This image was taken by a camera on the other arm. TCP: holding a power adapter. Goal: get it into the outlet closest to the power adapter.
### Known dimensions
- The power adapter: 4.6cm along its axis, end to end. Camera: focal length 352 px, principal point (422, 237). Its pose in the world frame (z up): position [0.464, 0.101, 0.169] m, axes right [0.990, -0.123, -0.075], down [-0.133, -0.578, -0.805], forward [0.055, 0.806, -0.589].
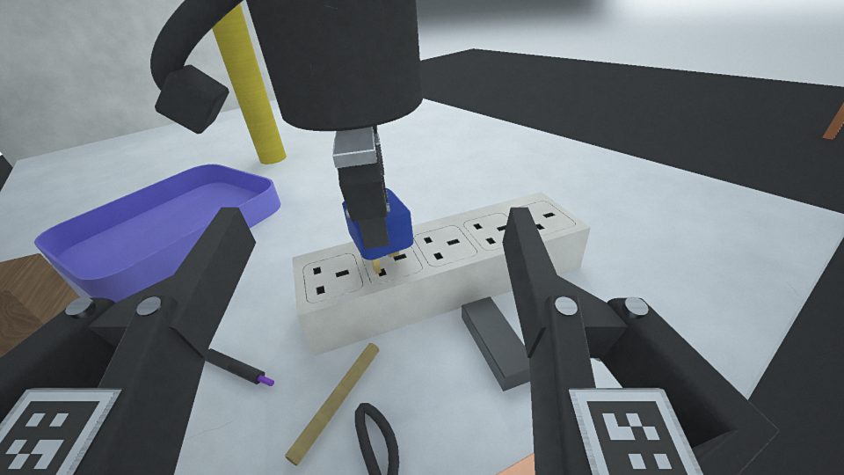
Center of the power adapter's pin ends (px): (384, 258)
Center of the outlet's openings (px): (390, 259)
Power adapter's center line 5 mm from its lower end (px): (383, 253)
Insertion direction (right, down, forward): [0.08, 0.80, 0.59]
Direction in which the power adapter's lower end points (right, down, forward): [0.08, 0.80, 0.59]
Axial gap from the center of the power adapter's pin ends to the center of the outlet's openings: 3.5 mm
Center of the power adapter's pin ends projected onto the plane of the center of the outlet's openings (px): (384, 261)
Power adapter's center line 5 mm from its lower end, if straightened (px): (383, 253)
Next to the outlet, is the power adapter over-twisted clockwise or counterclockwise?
counterclockwise
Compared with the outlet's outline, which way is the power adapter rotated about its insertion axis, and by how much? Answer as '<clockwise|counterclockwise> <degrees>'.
counterclockwise 5.9
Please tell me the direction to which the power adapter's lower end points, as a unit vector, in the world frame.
[0.00, 0.00, -1.00]
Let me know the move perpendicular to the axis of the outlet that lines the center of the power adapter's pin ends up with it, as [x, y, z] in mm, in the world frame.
[4.2, 1.4, 0.0]
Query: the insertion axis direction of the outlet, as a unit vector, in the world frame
[0.00, 0.00, -1.00]
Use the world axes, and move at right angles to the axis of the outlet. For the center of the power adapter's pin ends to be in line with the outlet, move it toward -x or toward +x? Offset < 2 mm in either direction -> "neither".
+x
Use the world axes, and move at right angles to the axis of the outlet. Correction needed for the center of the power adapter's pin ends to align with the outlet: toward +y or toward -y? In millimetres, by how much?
+y, 1.4 mm
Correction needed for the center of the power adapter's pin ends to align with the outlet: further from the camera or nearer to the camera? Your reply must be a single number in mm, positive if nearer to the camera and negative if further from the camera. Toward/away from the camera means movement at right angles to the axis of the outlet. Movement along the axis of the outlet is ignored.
-1.2
